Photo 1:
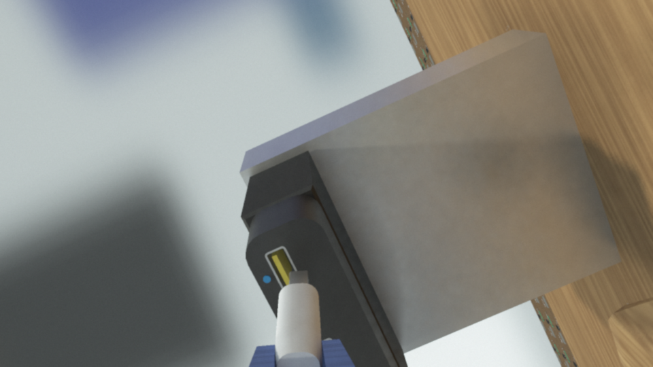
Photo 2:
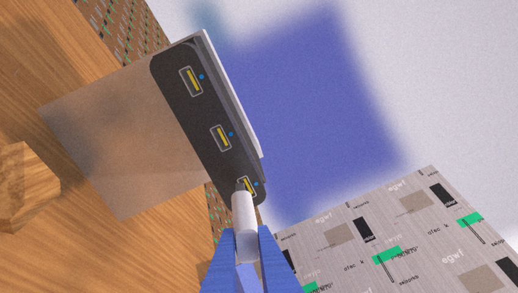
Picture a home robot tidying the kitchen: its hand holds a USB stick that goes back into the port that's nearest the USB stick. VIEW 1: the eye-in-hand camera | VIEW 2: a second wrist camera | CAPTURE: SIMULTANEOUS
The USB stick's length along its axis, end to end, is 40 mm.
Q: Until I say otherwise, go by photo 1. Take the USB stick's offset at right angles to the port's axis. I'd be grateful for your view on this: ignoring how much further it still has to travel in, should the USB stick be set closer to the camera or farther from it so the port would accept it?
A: closer
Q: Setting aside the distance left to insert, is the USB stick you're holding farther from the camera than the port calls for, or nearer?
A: Farther
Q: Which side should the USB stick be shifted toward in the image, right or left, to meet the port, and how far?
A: Left, 3.8 mm
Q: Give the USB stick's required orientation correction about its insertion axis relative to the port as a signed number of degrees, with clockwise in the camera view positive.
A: -21.4°
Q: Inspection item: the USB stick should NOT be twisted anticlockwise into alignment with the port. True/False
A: False
